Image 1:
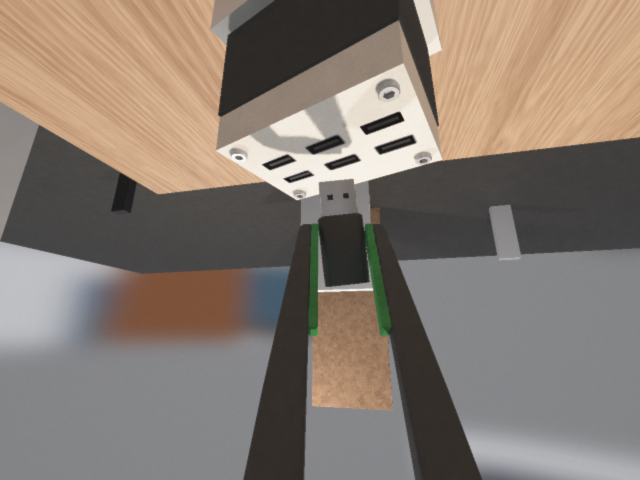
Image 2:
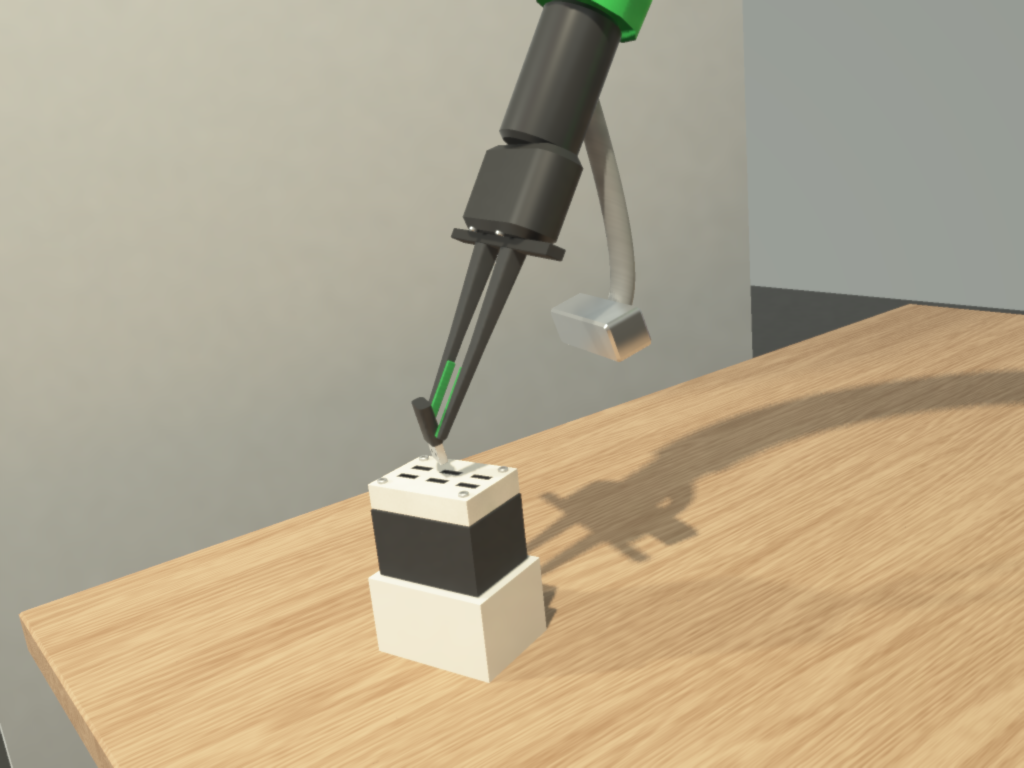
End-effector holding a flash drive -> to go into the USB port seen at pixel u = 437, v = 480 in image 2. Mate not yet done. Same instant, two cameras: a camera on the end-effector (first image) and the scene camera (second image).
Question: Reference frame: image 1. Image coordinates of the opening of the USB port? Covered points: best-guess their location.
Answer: (342, 162)

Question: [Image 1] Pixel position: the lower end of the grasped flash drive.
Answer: (335, 181)

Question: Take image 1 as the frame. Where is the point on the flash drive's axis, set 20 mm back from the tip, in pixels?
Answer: (342, 239)

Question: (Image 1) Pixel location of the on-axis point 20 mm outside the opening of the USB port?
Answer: (343, 213)

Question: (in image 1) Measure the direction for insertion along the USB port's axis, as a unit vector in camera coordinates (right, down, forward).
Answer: [0.00, -0.96, 0.30]

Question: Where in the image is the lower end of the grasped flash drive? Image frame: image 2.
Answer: (440, 459)

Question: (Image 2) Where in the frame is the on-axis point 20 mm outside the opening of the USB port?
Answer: (432, 445)

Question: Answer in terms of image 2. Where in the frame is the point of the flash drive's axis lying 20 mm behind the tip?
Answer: (429, 427)

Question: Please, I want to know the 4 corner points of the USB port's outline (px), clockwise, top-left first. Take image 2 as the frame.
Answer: (424, 481), (430, 477), (449, 480), (443, 484)

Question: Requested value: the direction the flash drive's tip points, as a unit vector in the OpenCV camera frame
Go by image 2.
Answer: [0.26, 0.86, 0.45]

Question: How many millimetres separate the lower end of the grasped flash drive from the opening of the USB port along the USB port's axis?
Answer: 10.1 mm

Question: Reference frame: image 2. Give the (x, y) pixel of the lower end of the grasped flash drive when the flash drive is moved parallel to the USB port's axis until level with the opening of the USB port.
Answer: (442, 477)

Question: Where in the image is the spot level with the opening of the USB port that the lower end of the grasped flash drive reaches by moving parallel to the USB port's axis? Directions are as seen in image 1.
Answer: (335, 155)

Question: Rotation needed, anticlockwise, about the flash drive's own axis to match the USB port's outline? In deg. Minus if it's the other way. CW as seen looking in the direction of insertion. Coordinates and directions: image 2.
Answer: +32

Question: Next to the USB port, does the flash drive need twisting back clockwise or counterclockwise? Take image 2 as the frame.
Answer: counterclockwise

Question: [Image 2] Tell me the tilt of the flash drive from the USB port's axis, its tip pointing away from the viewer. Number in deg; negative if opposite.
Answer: +10

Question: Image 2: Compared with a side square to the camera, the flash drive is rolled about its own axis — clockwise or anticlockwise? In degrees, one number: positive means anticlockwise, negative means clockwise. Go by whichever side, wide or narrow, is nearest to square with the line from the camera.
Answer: +13

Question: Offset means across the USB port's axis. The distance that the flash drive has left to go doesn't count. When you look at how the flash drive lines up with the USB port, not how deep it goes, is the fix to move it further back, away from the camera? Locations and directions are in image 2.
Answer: No

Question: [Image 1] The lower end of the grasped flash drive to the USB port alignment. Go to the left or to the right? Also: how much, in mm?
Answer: 2.4 mm right

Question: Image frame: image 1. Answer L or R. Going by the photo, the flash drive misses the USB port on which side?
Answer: L
